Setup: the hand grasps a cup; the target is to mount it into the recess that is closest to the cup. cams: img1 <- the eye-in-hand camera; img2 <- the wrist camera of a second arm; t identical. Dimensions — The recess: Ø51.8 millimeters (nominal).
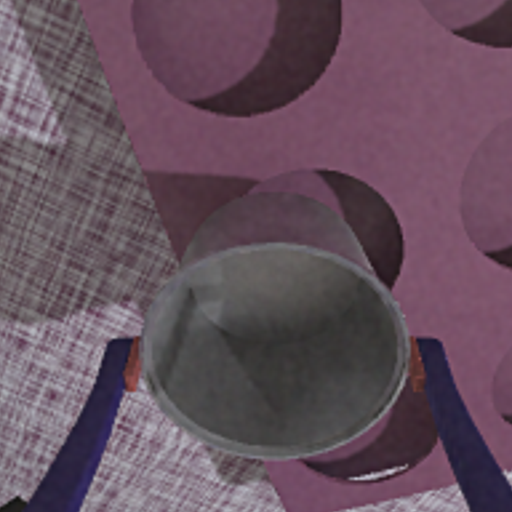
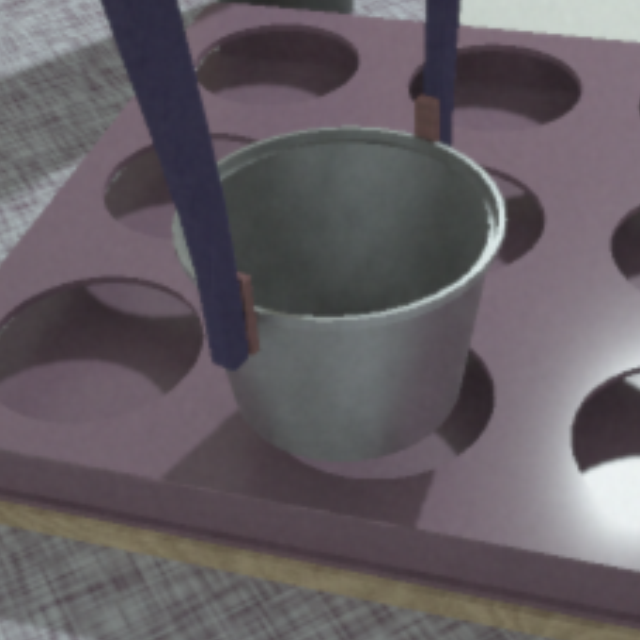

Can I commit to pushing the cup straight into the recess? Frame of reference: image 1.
No. Move the cup 10.0 mm right. Then guide it straight in.
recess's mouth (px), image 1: (311, 255)
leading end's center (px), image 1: (274, 273)
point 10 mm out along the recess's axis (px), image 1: (312, 274)
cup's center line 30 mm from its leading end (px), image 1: (274, 340)
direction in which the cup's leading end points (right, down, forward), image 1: [0.00, -0.43, 0.90]
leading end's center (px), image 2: (347, 379)
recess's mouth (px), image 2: (377, 392)
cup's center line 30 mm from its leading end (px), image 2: (340, 256)
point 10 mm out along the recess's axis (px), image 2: (376, 357)
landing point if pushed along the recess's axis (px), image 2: (349, 418)
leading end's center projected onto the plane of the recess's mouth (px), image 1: (274, 252)
